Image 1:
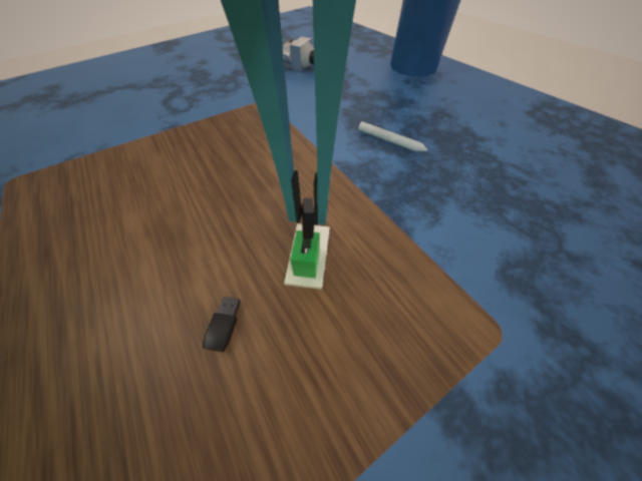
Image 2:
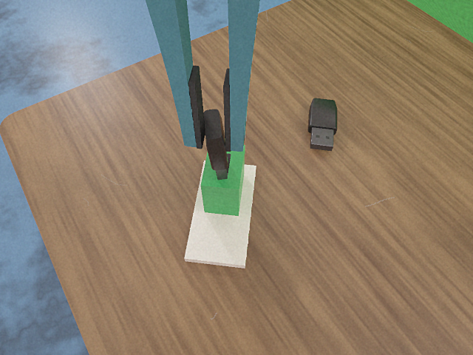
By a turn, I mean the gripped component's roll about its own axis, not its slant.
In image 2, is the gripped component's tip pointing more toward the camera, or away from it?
Away
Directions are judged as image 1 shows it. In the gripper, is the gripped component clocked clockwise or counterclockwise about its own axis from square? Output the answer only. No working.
Counterclockwise
